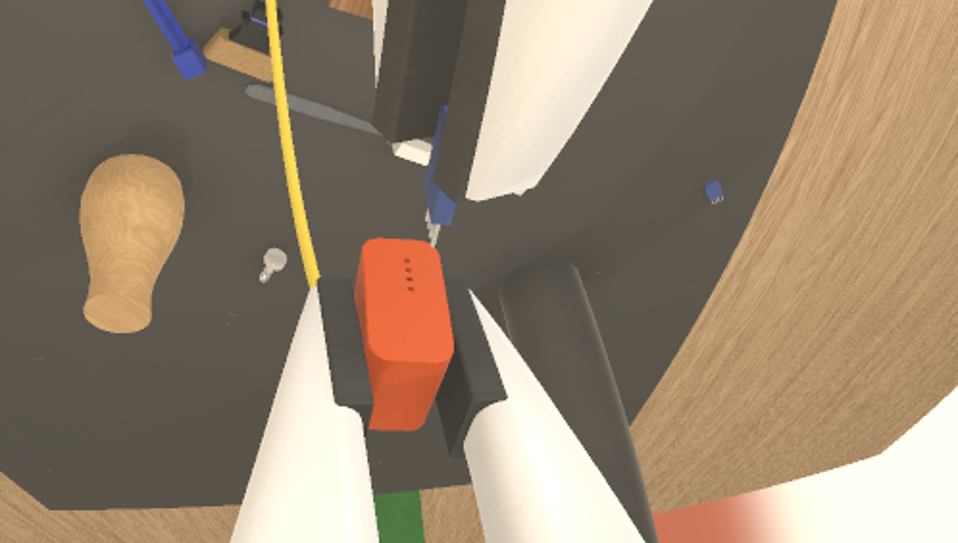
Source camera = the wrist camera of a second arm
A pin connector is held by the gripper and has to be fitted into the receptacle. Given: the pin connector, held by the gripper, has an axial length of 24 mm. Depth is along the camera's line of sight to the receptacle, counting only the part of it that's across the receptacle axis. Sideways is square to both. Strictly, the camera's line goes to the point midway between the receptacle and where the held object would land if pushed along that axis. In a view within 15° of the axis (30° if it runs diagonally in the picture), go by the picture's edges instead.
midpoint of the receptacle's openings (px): (409, 274)
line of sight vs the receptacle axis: 44.6°
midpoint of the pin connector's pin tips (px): (429, 232)
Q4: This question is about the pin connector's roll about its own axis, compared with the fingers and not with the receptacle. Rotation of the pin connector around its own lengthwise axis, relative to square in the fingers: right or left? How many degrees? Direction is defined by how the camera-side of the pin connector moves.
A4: 28.0° left
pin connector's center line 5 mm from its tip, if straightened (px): (434, 212)
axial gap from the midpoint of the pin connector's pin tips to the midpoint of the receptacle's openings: 12 mm
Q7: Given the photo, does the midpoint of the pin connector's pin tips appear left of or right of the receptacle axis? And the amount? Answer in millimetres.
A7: 2 mm right
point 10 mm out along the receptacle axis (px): (418, 237)
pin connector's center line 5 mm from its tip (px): (435, 211)
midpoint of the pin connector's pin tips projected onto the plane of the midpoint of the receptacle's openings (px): (418, 274)
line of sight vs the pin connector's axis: 53.3°
